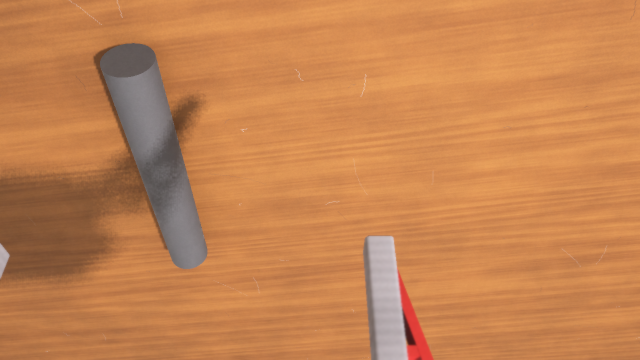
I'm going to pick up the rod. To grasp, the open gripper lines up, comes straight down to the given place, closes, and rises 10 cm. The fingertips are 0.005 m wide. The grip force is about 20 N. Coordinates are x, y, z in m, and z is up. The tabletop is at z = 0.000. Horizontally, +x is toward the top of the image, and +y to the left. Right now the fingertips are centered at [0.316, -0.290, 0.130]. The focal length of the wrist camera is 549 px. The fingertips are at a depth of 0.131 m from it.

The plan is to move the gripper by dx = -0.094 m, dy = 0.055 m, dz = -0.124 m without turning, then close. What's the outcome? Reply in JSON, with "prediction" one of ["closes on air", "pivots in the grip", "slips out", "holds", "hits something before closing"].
{"prediction": "holds"}
